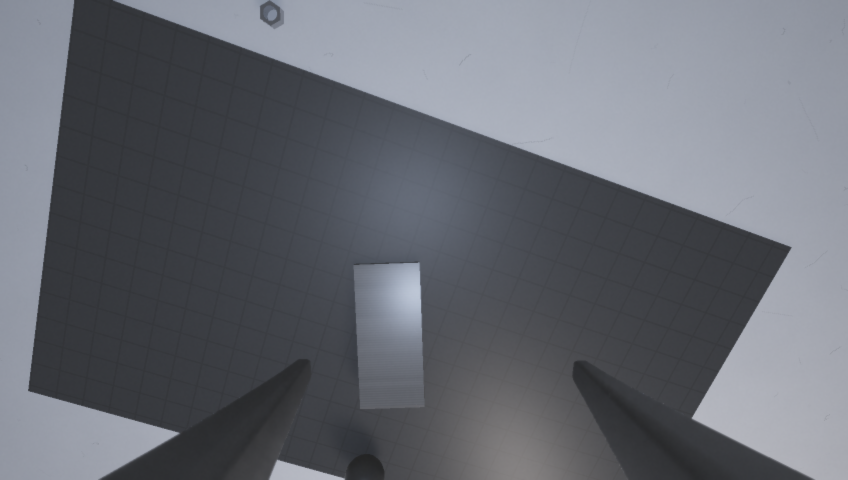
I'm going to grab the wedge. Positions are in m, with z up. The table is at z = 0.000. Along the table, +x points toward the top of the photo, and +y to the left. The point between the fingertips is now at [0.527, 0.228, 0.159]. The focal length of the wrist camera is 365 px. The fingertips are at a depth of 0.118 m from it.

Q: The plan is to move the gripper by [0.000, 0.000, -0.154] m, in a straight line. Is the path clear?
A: Yes
